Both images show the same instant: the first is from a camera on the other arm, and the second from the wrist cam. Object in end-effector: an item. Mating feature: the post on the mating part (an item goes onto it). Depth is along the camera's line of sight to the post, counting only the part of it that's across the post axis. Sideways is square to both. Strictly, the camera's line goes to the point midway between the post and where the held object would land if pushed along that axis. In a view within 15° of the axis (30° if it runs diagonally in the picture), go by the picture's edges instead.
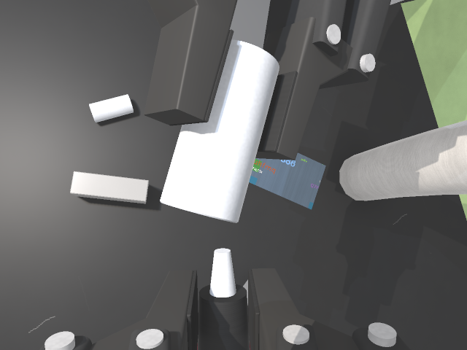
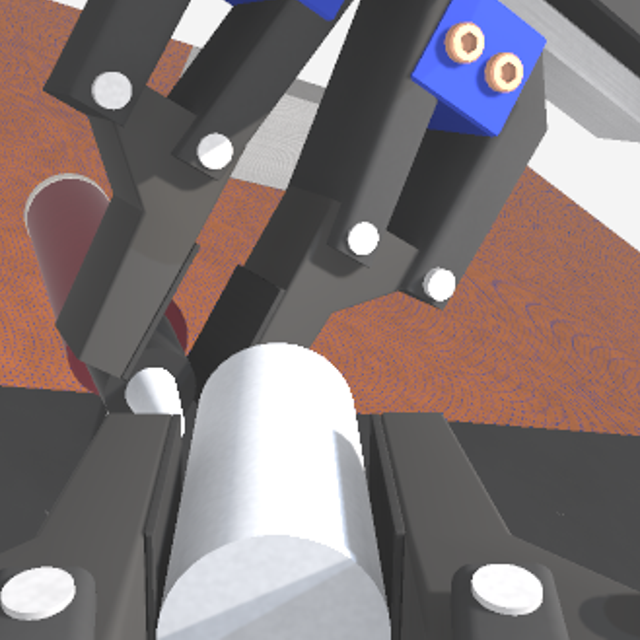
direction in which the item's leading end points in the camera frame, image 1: [-0.26, 0.96, -0.10]
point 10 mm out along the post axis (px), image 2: (187,468)
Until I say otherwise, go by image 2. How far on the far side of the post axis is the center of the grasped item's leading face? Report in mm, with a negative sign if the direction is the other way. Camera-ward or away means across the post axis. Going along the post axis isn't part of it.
-0.9
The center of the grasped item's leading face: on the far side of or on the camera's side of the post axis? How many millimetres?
camera's side, 0.9 mm
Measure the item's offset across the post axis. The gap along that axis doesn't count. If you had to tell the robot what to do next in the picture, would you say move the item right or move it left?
I'd say move it left.
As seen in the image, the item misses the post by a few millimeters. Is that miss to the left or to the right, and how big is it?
To the right, 11.9 mm
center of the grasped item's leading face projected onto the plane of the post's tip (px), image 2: (245,373)
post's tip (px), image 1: (222,250)
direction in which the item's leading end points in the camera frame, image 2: [-0.04, -0.22, 0.98]
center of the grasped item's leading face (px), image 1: (199,212)
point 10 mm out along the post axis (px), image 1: (221,213)
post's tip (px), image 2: (168,428)
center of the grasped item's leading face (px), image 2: (276,415)
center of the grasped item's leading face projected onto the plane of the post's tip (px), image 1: (199,264)
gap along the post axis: 12.3 mm
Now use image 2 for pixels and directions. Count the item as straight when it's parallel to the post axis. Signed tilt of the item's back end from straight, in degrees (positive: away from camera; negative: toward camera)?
-9°
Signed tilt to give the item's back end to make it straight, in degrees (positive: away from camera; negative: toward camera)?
+9°
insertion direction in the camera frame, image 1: [0.01, 1.00, 0.08]
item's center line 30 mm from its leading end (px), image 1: (233,90)
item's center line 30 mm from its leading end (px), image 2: (274,576)
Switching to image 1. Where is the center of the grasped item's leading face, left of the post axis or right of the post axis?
left
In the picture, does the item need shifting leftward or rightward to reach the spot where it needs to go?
It needs shifting rightward.
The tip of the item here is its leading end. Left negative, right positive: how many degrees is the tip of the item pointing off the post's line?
-16°
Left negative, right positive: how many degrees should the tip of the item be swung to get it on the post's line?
16°
